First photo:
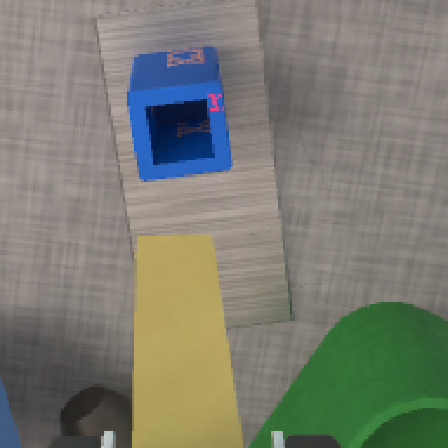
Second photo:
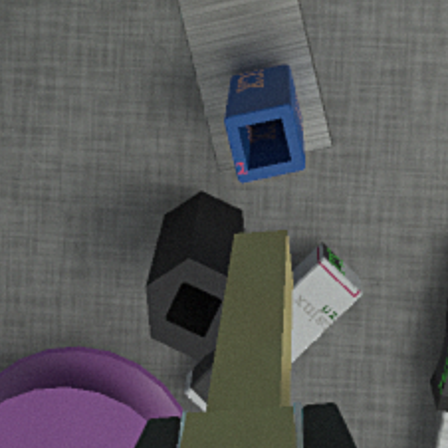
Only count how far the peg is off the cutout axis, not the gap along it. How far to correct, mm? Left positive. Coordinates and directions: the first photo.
-1.0 mm
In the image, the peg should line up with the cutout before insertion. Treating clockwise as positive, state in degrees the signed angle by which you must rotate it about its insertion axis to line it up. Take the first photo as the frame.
-7°
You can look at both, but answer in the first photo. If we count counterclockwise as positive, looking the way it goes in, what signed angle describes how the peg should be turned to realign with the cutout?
7°
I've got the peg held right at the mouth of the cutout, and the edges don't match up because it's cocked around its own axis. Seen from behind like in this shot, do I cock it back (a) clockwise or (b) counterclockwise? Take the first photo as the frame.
b
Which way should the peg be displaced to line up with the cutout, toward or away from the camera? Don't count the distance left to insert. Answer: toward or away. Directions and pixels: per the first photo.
toward
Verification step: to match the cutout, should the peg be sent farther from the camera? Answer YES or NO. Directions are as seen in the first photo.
NO
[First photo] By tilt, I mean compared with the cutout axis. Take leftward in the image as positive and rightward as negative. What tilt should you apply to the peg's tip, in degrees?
-2°
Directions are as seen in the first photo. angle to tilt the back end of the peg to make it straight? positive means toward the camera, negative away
+2°
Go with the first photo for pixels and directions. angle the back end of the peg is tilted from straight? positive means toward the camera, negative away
-2°
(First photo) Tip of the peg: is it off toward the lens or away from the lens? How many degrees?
Toward the lens, 2°
